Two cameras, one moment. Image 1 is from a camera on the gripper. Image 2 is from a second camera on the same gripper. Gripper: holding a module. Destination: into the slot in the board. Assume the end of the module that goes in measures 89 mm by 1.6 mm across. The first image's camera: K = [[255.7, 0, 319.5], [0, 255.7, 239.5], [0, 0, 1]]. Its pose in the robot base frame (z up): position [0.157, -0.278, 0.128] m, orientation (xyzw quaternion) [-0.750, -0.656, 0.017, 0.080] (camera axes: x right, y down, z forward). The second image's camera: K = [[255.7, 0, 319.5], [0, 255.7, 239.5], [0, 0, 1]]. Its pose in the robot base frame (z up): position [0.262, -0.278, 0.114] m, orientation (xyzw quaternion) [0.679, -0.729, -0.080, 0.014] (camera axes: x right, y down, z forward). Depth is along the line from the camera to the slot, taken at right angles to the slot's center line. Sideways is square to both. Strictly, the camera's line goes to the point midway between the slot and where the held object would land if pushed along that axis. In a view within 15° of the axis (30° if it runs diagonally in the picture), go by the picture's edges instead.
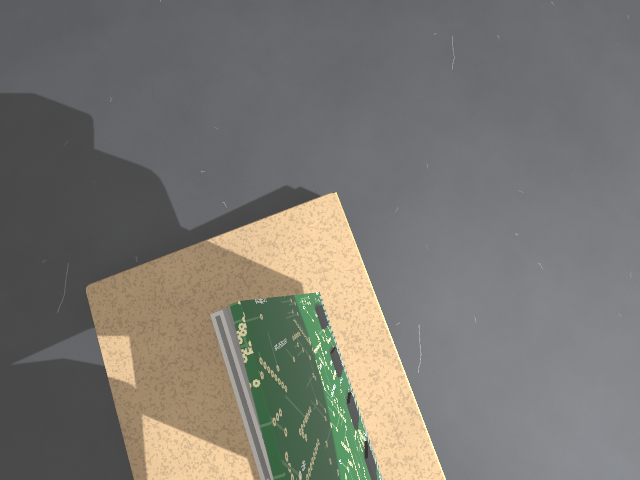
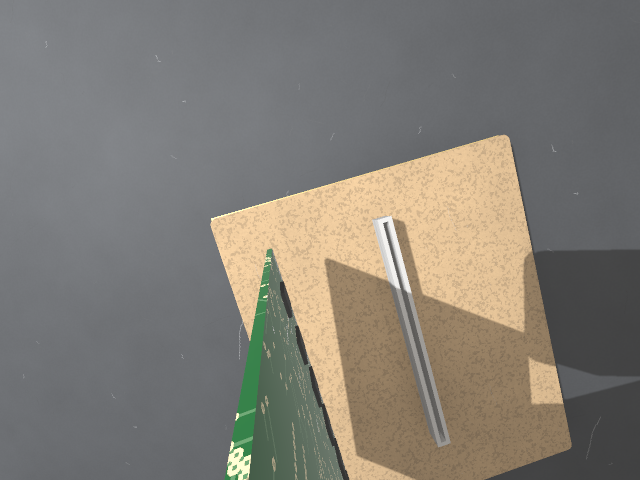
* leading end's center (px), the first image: (360,418)
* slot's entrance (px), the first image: (253,431)
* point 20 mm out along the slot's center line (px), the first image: (230,476)
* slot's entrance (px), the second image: (416,337)
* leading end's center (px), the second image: (310,369)
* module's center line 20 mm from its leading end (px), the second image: (319,420)
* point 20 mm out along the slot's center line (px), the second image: (446,369)
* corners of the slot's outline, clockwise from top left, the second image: (384,227), (389,226), (445,436), (440,438)
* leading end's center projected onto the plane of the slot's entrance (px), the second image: (309,360)
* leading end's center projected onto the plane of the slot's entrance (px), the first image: (358,409)
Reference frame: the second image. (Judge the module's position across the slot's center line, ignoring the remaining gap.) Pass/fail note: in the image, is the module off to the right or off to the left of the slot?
Off to the left
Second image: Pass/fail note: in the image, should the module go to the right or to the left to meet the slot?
To the right
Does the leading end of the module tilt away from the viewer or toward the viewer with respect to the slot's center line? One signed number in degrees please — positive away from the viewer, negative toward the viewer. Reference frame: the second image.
-7
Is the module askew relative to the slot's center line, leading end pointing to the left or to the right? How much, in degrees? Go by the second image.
2° left
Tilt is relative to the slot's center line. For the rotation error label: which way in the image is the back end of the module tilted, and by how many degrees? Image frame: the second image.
Right, 2°
